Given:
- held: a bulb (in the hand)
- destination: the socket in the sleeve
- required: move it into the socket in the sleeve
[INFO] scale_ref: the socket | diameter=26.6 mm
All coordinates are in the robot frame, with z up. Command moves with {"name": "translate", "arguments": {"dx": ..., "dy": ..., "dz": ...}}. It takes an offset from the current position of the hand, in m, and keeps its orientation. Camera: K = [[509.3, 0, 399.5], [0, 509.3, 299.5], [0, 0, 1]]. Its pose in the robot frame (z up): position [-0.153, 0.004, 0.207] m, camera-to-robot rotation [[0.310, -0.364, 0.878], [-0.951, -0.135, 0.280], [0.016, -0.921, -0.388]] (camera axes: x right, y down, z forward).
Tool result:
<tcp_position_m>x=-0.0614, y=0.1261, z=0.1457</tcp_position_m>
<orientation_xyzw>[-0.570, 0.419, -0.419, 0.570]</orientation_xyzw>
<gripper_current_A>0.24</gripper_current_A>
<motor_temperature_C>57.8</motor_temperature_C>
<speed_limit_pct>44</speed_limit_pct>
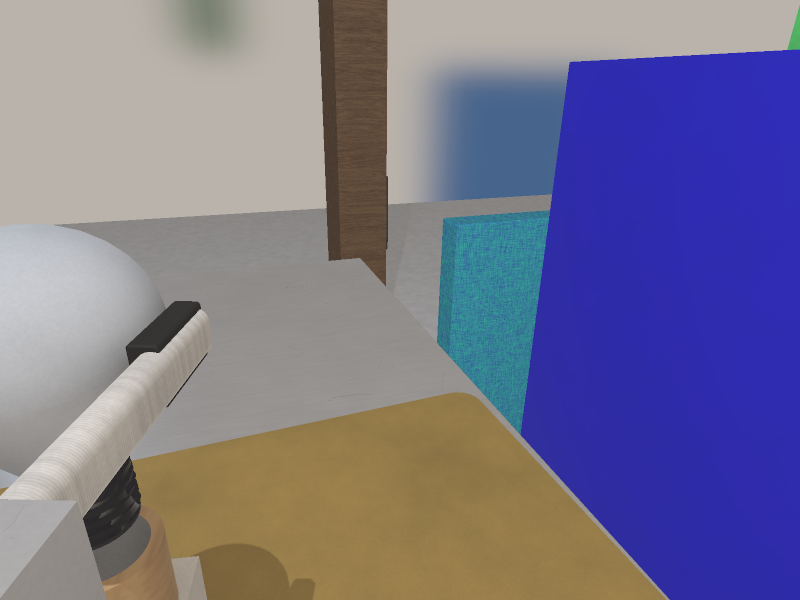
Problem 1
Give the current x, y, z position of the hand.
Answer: x=-0.0614, y=0.1261, z=0.1457
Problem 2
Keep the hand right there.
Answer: {"name": "translate", "arguments": {"dx": 0.0000, "dy": 0.0000, "dz": 0.0000}}
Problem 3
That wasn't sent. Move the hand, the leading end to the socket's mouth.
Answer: {"name": "translate", "arguments": {"dx": 0.0002, "dy": 0.0000, "dz": -0.0107}}
